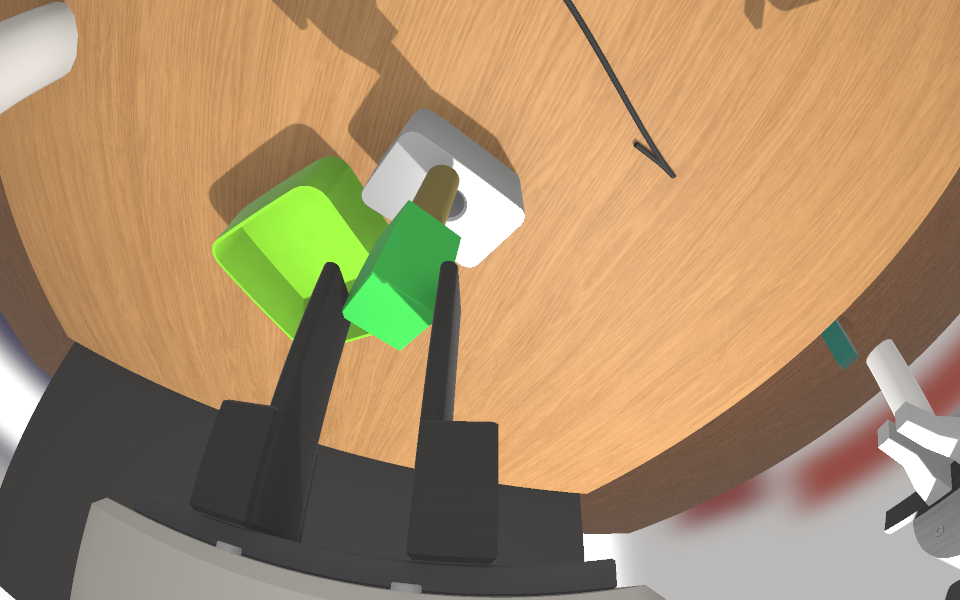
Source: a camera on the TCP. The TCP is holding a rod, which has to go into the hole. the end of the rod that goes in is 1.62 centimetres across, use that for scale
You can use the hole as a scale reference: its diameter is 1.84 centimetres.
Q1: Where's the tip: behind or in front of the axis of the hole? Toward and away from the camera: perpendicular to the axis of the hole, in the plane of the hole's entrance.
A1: In front
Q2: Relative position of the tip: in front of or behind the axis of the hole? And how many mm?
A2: 18 mm in front
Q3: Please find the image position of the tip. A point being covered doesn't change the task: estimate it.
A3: [443, 178]
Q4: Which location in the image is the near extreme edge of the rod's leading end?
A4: [445, 167]
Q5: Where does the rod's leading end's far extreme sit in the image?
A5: [441, 189]
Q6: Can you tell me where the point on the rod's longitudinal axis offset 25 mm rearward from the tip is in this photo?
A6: [432, 203]
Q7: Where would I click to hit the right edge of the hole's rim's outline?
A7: [463, 207]
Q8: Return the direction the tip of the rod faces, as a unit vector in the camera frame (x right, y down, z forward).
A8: [0.12, -0.69, 0.72]
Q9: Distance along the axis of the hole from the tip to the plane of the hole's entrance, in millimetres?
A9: 7 mm
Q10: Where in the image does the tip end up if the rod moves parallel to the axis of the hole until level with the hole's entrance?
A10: [444, 172]
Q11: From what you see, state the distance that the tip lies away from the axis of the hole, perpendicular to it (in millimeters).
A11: 19
